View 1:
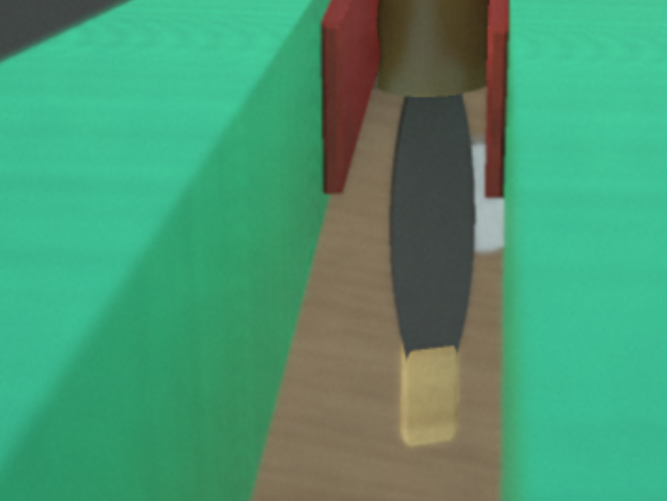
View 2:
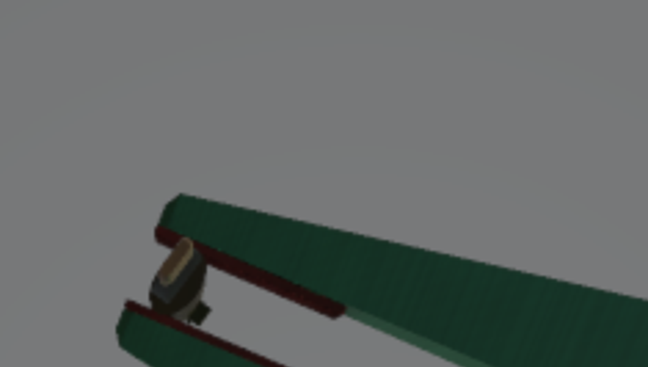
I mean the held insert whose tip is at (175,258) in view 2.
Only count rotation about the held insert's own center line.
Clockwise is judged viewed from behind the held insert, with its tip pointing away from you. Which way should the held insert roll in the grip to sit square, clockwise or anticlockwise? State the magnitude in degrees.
Clockwise, 15 degrees

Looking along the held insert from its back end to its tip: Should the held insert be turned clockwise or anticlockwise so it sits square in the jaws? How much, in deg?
Clockwise, 15 degrees
